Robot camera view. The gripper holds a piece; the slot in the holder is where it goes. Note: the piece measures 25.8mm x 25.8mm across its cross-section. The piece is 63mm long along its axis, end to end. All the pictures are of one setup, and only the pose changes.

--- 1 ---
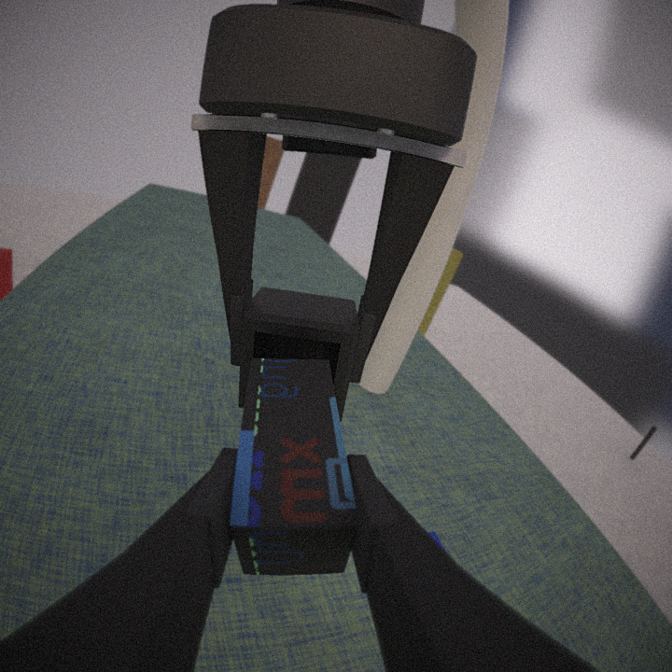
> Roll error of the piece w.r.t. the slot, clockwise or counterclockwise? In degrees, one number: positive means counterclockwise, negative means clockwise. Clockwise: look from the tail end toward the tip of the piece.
4
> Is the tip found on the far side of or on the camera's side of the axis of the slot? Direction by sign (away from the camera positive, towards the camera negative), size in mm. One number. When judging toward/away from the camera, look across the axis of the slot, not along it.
-4
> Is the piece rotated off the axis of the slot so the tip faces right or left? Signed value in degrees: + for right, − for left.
-8
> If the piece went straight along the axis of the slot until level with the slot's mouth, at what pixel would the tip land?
(294, 366)
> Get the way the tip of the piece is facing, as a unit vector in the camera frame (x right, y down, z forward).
[-0.10, -0.48, 0.87]

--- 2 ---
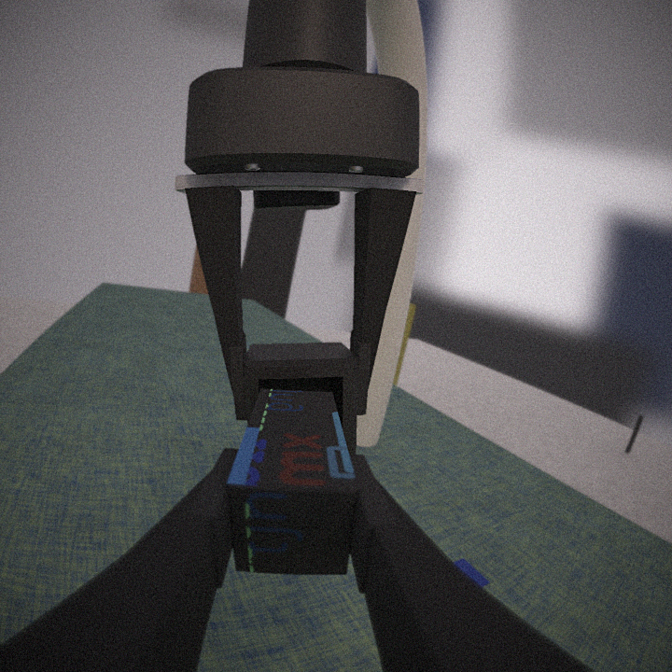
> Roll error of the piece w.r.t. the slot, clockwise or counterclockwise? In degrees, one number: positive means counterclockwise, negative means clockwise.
-4
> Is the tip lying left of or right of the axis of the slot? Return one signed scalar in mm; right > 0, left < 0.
-3
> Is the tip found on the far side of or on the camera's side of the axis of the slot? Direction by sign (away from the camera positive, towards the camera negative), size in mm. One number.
-3
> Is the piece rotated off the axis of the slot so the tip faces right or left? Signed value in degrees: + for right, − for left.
4
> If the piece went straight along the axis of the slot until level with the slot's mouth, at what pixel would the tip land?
(293, 411)
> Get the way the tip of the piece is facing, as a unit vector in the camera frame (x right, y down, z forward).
[-0.08, -0.15, 0.99]

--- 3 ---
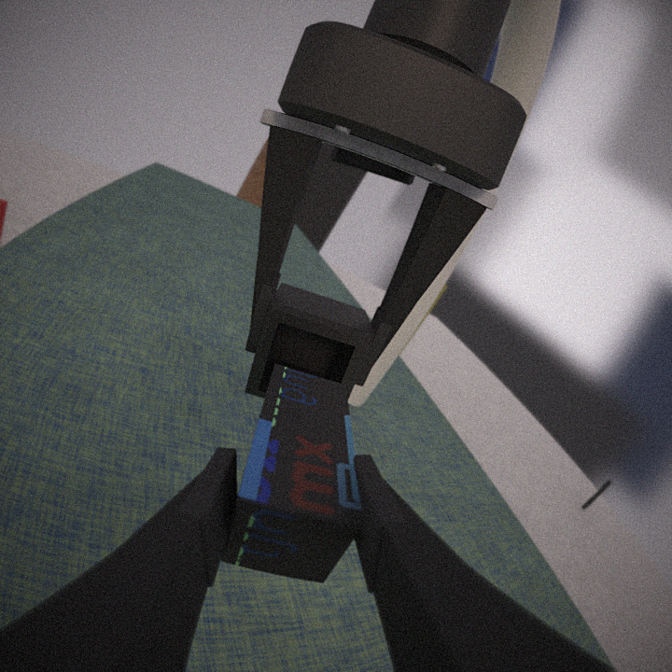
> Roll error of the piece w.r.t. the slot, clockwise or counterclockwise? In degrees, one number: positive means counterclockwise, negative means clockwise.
0
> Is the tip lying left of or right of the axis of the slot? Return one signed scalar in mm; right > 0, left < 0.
0
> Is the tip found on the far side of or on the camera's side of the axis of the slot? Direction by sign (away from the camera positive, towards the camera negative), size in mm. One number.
1
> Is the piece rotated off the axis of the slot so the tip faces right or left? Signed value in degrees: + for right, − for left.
0
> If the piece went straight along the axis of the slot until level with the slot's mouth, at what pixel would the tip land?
(304, 372)
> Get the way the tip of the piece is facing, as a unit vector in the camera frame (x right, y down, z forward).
[-0.02, -0.33, 0.94]

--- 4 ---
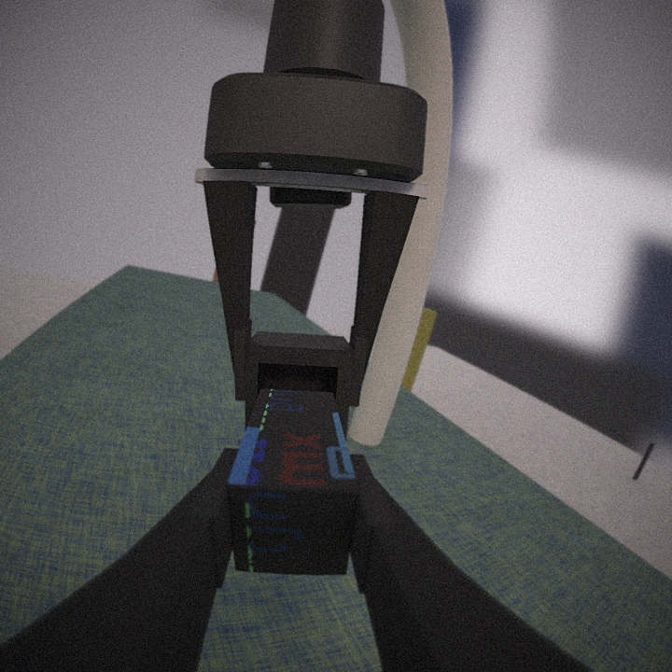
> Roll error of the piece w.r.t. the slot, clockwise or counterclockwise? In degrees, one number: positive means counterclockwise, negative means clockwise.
0
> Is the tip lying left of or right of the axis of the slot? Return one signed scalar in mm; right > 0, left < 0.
0
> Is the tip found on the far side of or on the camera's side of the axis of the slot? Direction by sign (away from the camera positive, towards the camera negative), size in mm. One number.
0
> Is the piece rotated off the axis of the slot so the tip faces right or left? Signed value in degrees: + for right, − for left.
0
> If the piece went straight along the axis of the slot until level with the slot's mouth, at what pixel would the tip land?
(296, 402)
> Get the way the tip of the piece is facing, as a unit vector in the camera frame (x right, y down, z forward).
[-0.08, -0.15, 0.99]

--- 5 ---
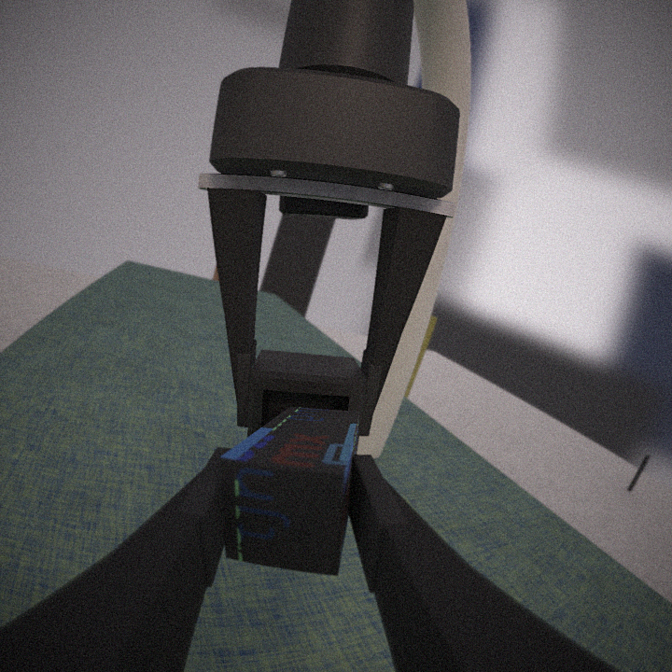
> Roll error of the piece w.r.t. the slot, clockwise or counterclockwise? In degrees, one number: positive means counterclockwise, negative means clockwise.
4
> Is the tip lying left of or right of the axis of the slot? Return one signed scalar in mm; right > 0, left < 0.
8
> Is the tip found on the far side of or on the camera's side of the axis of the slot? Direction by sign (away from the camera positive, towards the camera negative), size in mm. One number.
0
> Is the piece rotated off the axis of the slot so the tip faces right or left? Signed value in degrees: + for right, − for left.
11
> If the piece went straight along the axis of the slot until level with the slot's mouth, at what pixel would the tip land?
(321, 431)
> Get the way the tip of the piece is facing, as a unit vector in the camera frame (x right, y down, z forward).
[0.13, 0.03, 0.99]

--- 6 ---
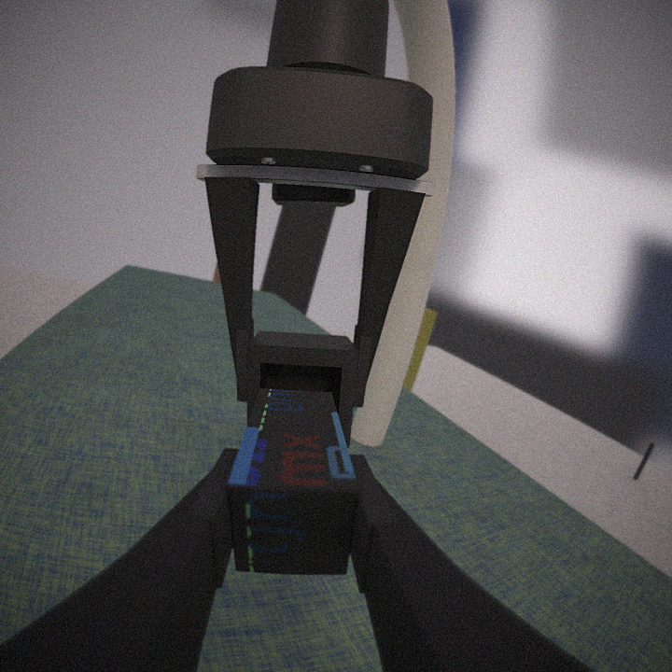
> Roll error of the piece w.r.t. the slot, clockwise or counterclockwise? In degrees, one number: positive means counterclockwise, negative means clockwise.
0
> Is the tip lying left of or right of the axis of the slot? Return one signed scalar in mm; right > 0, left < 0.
-2
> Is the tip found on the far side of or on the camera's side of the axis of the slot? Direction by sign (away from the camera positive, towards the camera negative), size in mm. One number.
1
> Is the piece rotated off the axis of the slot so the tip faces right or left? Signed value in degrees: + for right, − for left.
0
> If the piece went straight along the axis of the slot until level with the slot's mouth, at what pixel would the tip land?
(295, 405)
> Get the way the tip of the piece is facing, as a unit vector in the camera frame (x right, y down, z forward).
[-0.08, -0.15, 0.98]

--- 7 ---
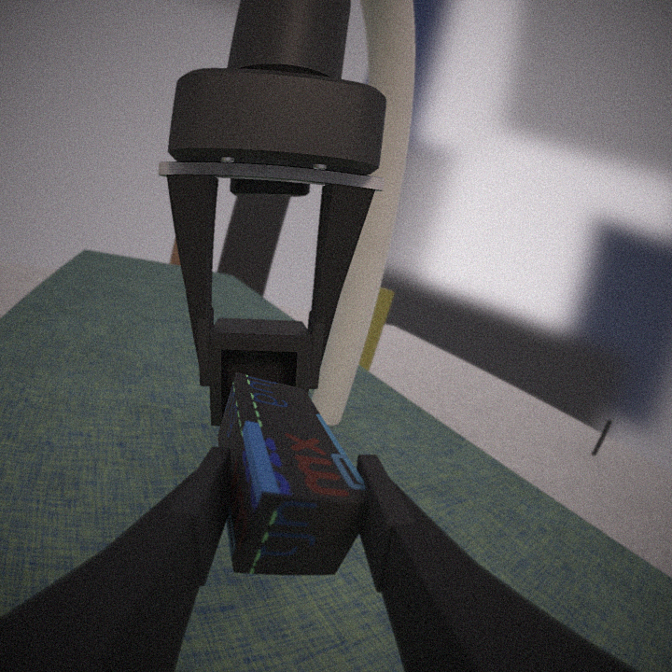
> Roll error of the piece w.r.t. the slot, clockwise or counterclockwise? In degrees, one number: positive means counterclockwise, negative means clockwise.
-16
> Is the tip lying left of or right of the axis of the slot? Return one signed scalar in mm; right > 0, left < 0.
1
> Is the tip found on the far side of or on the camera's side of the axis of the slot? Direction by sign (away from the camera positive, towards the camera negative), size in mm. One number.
-2
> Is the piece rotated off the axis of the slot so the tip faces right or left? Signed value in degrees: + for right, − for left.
-7
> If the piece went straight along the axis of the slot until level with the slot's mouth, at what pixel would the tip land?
(259, 382)
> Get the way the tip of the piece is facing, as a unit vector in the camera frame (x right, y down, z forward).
[-0.32, -0.26, 0.91]

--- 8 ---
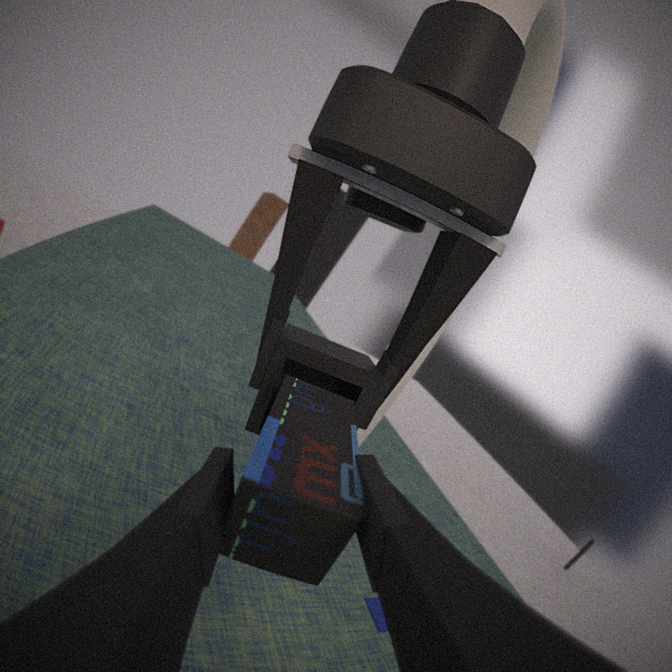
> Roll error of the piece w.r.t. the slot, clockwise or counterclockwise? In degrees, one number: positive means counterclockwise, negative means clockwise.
1
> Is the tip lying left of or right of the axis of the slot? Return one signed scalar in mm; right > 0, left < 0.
-1
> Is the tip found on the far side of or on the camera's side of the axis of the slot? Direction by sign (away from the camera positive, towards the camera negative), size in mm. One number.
-3
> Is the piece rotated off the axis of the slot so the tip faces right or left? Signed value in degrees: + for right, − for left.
4
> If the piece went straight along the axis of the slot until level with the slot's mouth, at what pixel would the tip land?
(308, 401)
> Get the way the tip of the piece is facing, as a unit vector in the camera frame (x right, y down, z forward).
[0.02, -0.21, 0.98]
